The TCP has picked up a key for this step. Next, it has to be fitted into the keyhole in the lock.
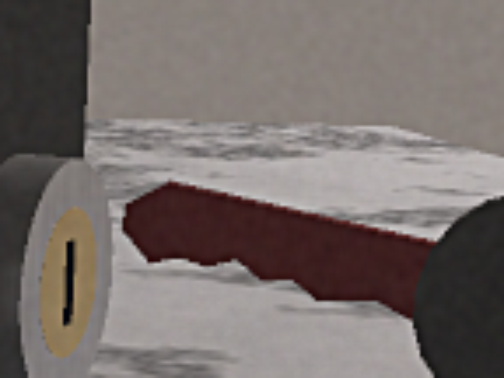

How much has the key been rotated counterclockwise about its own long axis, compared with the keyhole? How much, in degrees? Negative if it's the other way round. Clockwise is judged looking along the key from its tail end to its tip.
1
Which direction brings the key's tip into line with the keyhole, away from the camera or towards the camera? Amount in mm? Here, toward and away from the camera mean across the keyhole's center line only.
1.3 mm away
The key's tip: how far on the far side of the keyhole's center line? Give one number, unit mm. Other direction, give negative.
-1.3
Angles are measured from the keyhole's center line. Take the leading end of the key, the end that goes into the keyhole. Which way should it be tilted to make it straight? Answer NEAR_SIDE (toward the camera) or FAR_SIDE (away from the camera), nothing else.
FAR_SIDE
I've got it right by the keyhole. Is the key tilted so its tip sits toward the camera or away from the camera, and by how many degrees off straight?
Tip toward the camera, 8°
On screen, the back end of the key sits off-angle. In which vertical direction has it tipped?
Down
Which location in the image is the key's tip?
(126,215)
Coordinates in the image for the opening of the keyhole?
(68,282)
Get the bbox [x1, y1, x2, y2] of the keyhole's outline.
[62, 238, 75, 327]
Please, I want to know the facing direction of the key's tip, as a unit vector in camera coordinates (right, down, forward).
[-0.95, -0.25, 0.20]
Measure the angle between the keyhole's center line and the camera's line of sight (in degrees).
69
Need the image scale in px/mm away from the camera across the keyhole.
4.2
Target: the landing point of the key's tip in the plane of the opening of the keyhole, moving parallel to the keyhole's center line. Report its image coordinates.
(70,209)
